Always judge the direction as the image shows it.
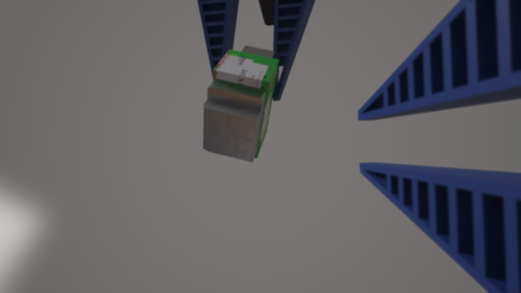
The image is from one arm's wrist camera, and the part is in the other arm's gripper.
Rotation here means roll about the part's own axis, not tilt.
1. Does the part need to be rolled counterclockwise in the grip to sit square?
yes
